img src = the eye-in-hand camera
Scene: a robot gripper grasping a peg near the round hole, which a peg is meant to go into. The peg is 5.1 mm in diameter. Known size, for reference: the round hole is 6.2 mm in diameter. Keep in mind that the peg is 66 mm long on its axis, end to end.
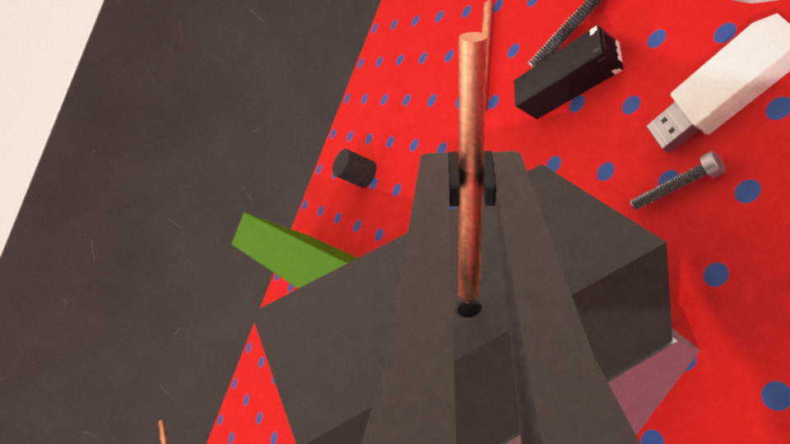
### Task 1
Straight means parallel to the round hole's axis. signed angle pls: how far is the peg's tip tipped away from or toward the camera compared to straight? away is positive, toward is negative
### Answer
+2°

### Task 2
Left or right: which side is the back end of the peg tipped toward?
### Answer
Right

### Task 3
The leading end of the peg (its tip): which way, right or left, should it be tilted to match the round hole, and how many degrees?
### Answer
Right, 13°

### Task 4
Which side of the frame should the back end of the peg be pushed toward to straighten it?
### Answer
Left
